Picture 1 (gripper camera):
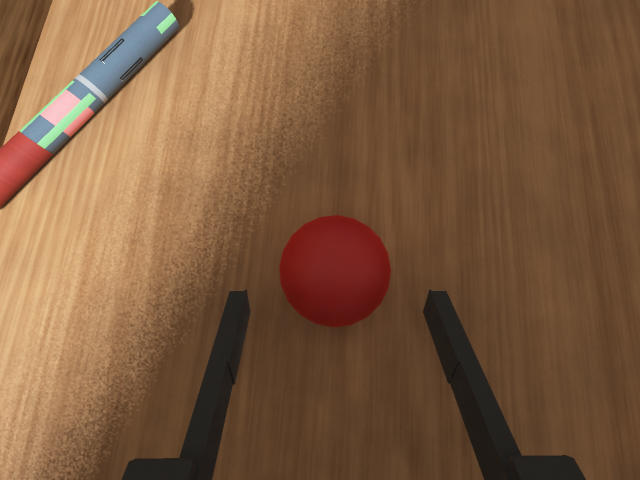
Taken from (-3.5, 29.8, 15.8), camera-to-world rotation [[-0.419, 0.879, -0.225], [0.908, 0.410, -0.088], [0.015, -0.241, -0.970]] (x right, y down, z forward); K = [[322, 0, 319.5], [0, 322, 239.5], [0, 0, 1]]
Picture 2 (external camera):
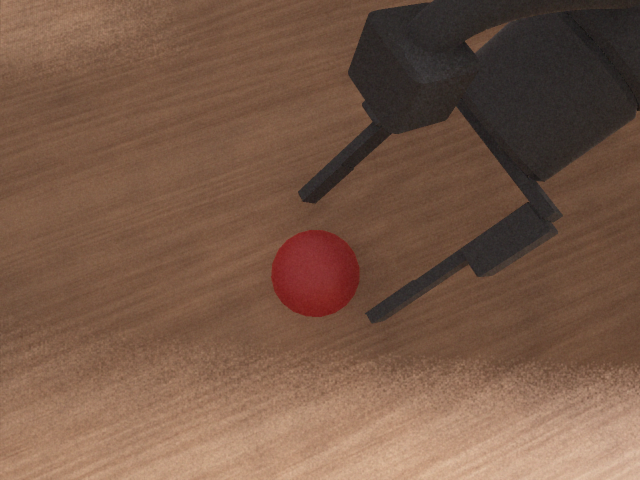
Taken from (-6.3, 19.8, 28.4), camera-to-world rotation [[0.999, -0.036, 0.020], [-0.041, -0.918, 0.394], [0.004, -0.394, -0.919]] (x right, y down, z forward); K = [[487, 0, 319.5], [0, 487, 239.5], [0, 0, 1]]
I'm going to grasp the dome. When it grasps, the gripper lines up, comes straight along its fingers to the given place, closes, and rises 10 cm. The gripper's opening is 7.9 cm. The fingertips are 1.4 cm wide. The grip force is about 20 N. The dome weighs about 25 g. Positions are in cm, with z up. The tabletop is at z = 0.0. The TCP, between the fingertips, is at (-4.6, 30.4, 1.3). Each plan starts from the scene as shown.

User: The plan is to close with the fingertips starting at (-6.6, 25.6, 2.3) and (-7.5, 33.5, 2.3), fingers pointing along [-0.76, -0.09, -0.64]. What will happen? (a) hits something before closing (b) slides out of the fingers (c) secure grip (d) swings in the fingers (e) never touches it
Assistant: b

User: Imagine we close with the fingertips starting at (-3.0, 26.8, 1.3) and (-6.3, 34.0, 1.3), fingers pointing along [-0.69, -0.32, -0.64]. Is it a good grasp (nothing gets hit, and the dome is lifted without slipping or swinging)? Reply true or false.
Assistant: false

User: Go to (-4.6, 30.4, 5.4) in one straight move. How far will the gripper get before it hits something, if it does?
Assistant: All the way

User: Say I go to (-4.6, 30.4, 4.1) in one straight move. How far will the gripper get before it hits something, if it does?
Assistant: All the way
